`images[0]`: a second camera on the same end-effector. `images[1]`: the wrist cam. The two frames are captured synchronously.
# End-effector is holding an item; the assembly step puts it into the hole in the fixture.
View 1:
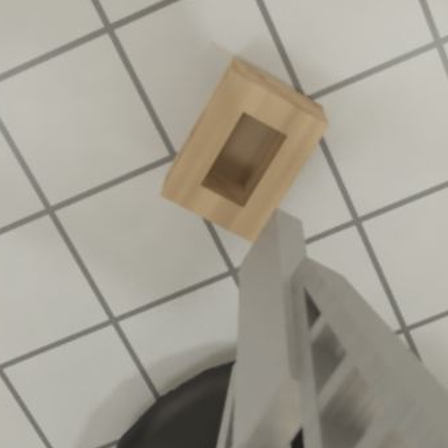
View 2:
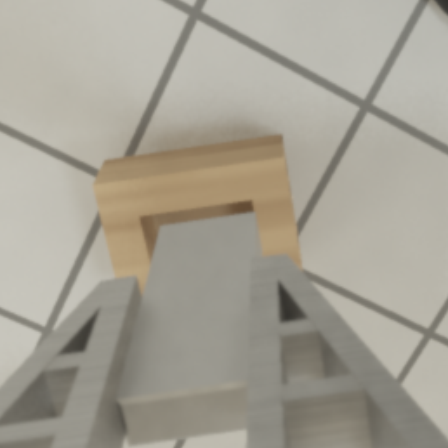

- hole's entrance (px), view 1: (243, 160)
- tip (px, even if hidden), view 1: (270, 242)
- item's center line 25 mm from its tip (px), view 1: (273, 304)
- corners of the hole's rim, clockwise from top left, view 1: (243, 111), (287, 135), (243, 208), (199, 185)
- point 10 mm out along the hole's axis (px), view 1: (243, 175)
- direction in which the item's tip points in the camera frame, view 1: [-0.02, -0.31, 0.95]
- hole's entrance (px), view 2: (201, 238)
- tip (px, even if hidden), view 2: (211, 235)
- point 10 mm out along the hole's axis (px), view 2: (198, 258)
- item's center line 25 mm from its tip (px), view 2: (204, 299)
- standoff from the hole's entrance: 25.6 mm
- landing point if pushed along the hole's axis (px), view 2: (217, 186)
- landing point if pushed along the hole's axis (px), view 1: (267, 195)
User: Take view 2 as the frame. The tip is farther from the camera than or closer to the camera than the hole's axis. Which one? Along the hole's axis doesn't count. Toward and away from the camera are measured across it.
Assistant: closer
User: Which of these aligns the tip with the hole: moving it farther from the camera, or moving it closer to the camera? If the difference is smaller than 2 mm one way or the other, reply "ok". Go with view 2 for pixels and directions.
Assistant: farther
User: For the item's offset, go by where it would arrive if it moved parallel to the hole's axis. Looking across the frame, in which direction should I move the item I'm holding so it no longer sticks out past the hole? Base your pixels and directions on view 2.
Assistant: To the left.
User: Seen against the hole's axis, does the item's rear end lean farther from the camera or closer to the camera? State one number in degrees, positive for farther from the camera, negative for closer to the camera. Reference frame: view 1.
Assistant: 0
